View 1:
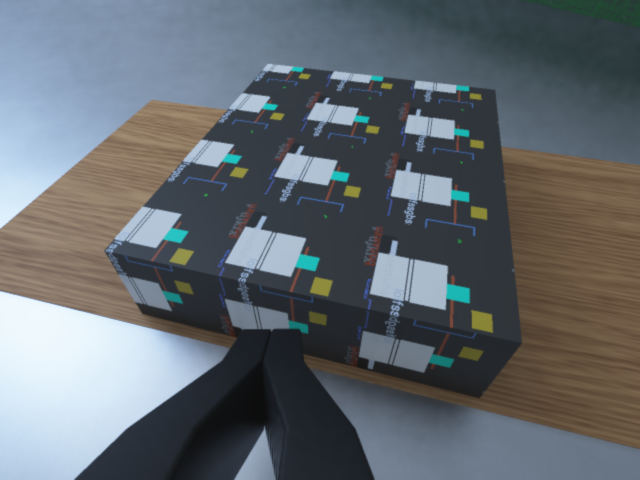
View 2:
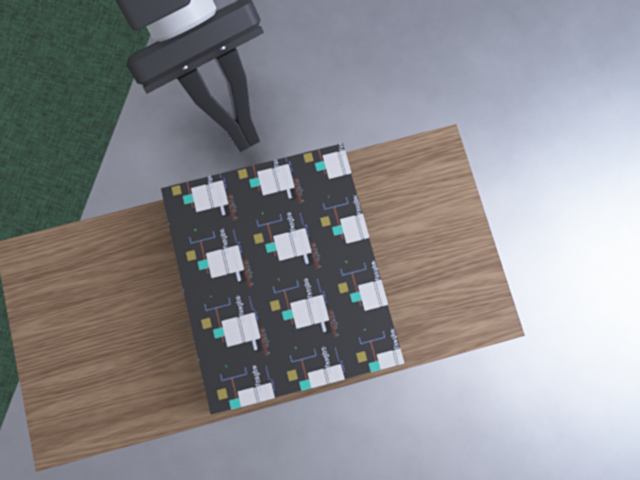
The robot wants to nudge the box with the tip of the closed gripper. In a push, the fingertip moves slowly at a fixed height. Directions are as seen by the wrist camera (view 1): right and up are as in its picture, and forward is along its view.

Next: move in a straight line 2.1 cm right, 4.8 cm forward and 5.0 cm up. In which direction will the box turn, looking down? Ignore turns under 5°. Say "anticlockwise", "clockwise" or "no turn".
no turn

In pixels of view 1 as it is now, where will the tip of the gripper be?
(328, 222)

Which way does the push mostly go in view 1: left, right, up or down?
up

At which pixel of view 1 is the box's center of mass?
(344, 185)

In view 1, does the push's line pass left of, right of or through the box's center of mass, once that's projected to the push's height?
Through it

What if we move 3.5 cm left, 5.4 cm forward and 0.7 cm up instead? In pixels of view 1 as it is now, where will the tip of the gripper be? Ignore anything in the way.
(214, 310)

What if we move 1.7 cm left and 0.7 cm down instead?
(224, 380)

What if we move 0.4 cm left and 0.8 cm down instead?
(260, 383)
